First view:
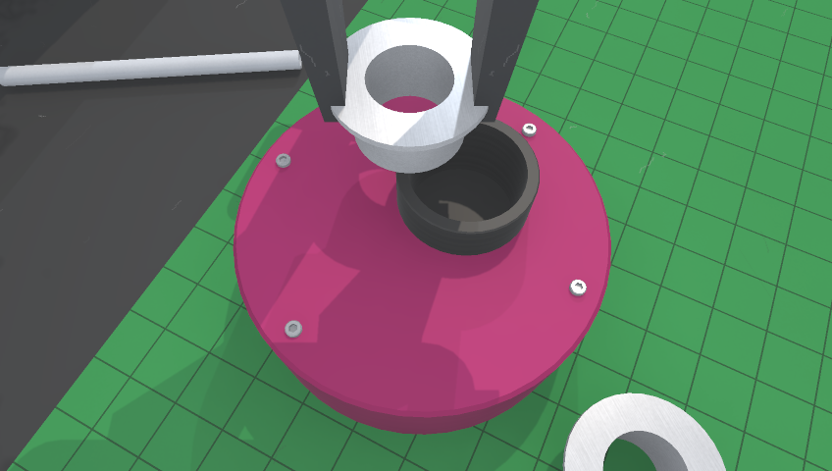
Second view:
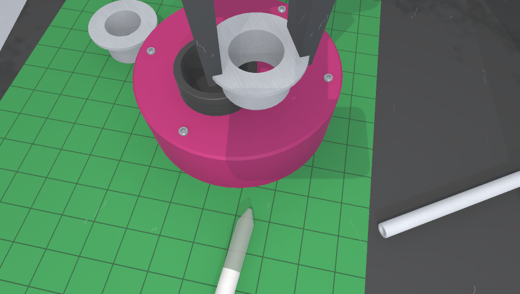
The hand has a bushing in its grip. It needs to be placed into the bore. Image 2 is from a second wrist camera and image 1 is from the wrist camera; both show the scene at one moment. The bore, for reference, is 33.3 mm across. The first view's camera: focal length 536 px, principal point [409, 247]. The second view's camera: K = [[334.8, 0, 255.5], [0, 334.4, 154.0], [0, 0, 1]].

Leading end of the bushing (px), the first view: [409, 126]
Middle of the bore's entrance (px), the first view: [467, 169]
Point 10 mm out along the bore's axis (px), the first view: [471, 147]
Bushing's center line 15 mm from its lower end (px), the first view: [409, 90]
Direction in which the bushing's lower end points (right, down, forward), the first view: [0.00, 0.44, 0.90]
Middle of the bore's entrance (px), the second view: [215, 64]
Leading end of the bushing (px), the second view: [256, 80]
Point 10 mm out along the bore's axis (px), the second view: [212, 49]
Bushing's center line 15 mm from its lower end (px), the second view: [256, 58]
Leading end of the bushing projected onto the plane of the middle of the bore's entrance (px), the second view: [256, 81]
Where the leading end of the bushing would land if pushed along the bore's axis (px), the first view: [409, 127]

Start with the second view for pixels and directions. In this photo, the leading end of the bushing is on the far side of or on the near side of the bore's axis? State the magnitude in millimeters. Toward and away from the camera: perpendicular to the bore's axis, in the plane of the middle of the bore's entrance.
Near side, 11.5 mm
